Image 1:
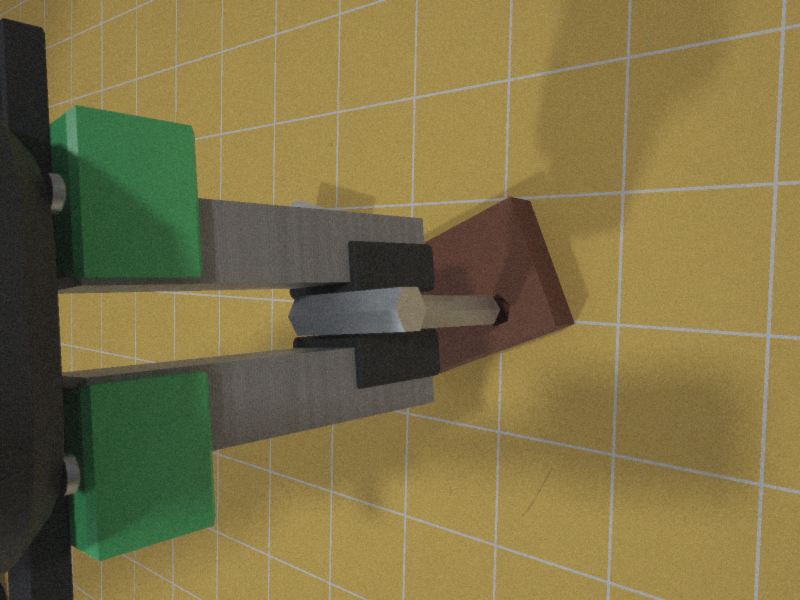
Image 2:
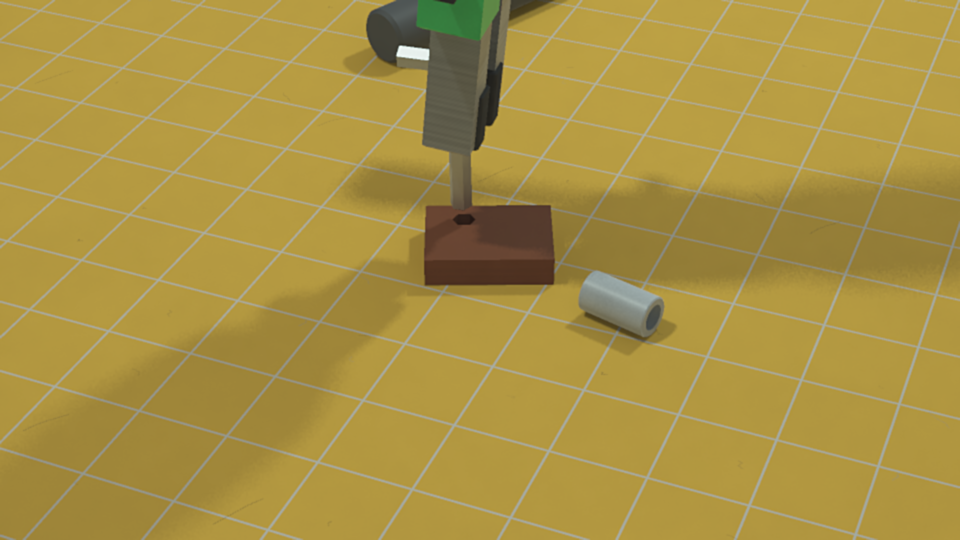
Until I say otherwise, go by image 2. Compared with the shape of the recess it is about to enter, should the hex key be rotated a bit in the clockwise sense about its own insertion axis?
No
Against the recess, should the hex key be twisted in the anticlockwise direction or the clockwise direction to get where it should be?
anticlockwise
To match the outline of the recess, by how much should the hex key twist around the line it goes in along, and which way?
Anticlockwise, 17°.
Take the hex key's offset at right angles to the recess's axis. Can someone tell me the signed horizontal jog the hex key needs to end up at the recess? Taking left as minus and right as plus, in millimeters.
+1.0 mm
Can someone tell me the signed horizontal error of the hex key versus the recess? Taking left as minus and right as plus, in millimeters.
-1.0 mm
